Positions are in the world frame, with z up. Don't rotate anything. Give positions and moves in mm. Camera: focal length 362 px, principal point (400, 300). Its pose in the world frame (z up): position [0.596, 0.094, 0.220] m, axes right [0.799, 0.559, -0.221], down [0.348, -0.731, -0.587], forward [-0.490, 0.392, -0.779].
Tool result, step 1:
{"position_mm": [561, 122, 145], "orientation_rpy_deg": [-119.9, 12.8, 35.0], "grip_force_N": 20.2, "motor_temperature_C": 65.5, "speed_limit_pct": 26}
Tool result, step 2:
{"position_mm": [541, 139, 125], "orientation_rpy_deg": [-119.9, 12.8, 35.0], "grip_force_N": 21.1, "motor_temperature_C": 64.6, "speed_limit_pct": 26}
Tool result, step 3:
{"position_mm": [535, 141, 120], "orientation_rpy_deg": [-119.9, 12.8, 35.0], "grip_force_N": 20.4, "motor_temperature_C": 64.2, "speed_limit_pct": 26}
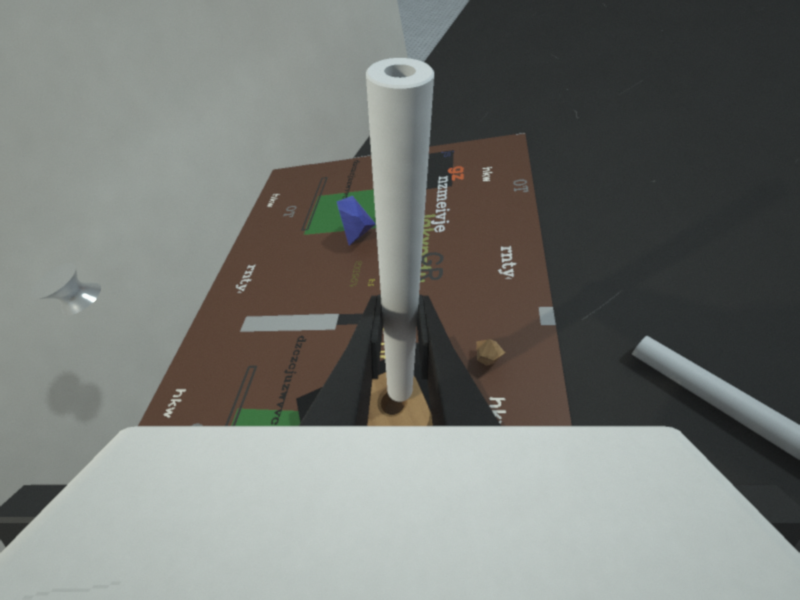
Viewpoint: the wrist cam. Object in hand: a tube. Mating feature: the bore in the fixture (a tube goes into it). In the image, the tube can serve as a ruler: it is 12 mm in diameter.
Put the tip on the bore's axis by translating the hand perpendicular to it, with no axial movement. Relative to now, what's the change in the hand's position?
[-1, -6, 0]
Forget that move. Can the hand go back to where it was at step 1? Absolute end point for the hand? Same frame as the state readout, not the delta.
[561, 122, 145]
